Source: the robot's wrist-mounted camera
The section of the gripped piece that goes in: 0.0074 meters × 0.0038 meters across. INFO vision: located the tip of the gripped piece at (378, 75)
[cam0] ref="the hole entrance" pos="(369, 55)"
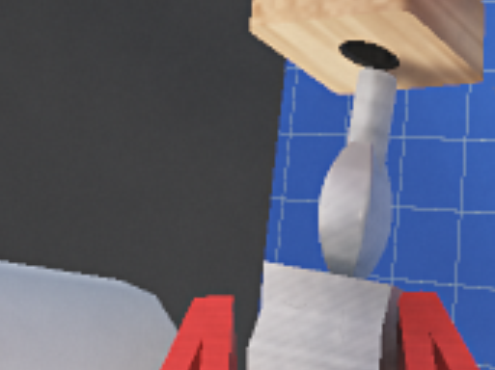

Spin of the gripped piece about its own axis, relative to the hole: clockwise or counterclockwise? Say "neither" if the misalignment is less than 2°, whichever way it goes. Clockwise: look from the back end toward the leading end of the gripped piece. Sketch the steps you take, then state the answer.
Across its leading end, its midline runs from (359, 73) to (397, 78)
Matched to the hole, that would run from (361, 74) to (395, 77)
So it's rolled about 16° clockwise
=> Clockwise
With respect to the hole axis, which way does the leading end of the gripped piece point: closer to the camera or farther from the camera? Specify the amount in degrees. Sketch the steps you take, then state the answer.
If it were straight, the gripped piece would be seen about 71° from end-on
It's seen about 80° from end-on
Its back end leans 80 - 71 = 9° farther from the camera, so its leading end points closer to the camera
=> 9° closer
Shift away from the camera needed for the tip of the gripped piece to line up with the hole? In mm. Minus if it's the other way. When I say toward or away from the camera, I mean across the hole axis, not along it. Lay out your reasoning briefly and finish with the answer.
Leading end at (378, 75), hole at (369, 55)
Gap along the axis ≈ 1.3 mm
Pushed straight in, it lands at (378, 63)
Its miss has a component of 7.6 px farther from the camera
Scale that way ≈ 3.45 px/mm
Offset = 7.6 / 3.45 = 2.2 mm
=> -2.2
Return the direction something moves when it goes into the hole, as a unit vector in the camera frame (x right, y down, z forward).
[0.09, -0.88, 0.47]
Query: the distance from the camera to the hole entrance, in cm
13.9 cm
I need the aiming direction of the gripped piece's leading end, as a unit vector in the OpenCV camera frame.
[0.18, -0.93, 0.31]
